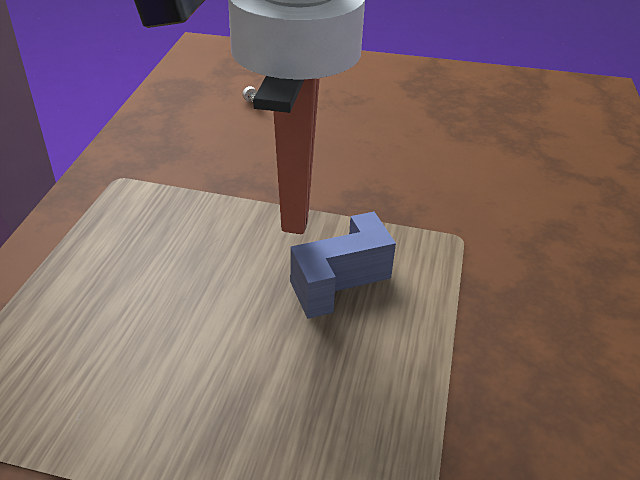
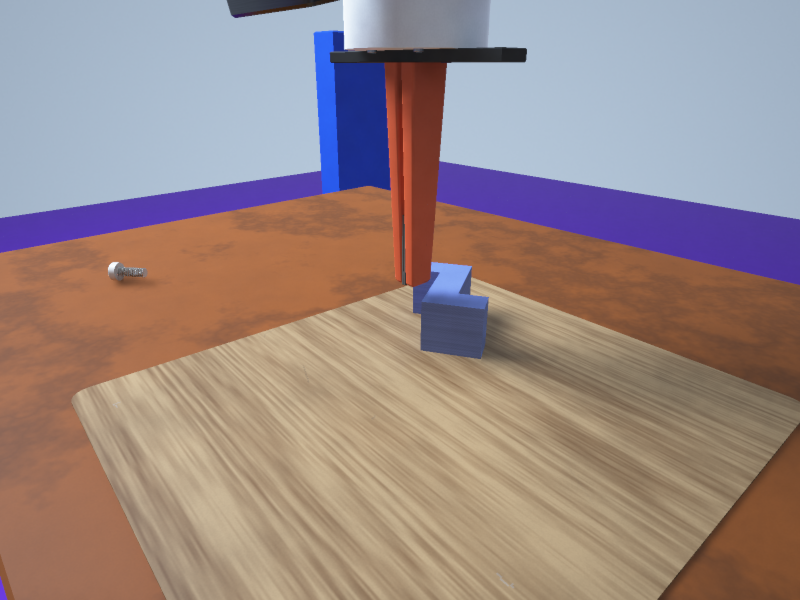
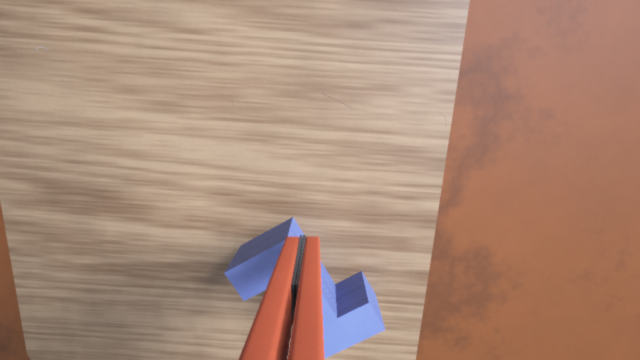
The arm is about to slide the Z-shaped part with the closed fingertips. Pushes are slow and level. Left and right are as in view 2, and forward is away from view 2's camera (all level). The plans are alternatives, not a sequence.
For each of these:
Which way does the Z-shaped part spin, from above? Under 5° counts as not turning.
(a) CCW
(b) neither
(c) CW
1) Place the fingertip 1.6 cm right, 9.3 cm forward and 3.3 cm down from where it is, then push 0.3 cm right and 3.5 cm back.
b
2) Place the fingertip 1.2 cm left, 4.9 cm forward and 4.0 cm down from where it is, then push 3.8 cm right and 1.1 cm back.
c
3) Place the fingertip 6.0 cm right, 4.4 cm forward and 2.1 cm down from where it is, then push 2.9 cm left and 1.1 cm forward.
a
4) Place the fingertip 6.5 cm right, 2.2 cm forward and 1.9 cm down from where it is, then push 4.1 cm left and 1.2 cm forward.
a
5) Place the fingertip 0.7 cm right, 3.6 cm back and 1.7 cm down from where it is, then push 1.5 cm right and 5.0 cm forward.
b
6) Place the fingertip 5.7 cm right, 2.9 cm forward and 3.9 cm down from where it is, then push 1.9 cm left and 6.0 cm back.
c
